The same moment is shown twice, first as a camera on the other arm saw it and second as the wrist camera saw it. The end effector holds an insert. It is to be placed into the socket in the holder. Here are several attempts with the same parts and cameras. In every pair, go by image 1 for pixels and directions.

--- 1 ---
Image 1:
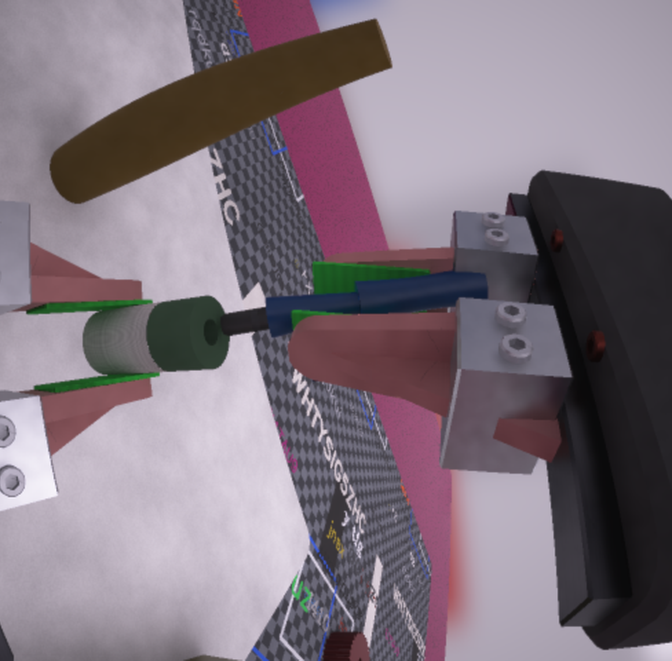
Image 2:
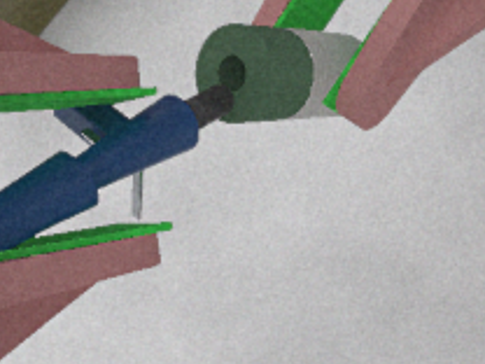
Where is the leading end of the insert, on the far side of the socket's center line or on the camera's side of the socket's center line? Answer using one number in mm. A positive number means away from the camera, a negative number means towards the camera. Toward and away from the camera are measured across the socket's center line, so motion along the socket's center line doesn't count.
3.2

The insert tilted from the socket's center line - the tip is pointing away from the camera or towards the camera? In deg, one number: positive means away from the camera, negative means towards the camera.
-20.8

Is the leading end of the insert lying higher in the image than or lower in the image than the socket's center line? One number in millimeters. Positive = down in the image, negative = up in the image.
-1.1

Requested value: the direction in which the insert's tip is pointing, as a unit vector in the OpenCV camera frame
[-0.98, 0.16, -0.09]

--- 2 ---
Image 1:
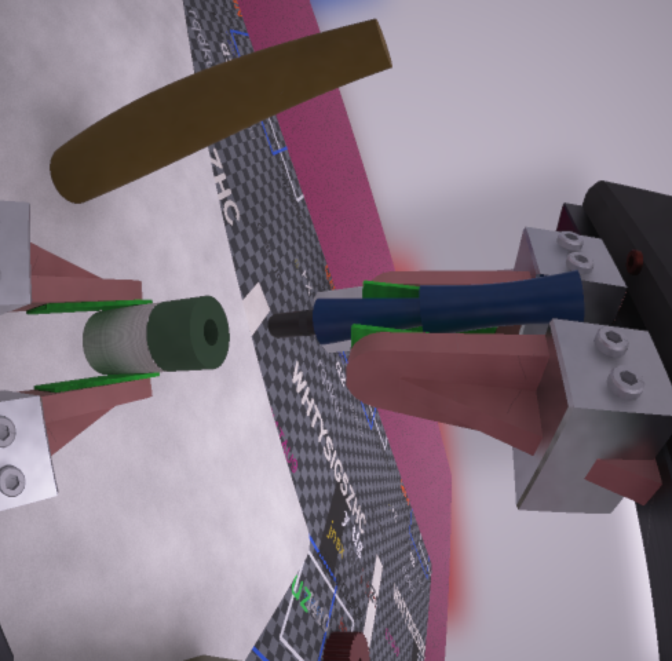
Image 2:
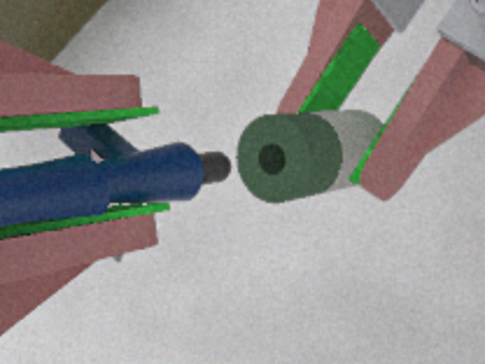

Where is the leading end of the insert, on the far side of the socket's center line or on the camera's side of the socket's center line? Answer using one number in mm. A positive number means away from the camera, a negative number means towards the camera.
0.0

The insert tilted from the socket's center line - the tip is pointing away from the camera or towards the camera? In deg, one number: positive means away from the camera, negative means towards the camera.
0.0

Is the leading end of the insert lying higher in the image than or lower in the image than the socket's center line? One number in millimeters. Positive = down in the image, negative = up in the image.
0.0

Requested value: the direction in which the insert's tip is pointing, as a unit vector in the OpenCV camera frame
[-0.96, 0.09, 0.27]

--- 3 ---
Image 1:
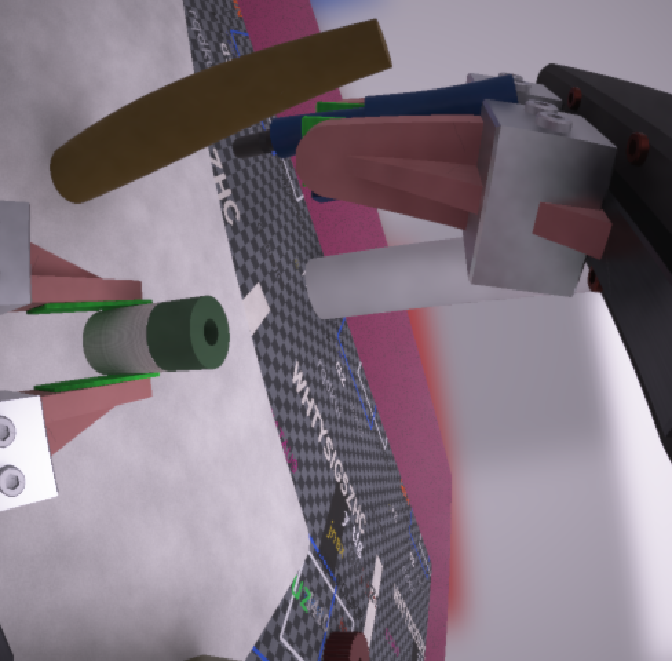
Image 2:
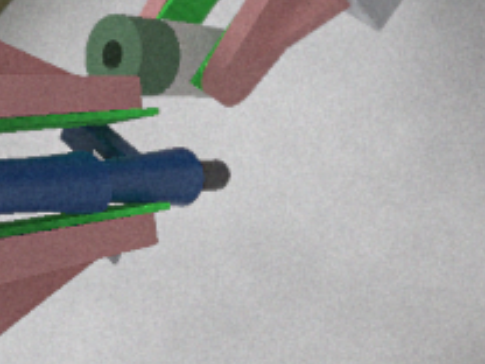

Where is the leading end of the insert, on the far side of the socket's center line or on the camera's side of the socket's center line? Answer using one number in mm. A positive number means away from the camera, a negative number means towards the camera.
9.1

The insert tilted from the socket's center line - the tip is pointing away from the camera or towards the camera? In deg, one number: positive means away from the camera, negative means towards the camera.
2.1

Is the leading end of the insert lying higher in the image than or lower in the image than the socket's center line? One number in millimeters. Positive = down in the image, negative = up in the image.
-33.7

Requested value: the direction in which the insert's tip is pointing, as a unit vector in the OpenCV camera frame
[-0.95, 0.08, 0.30]
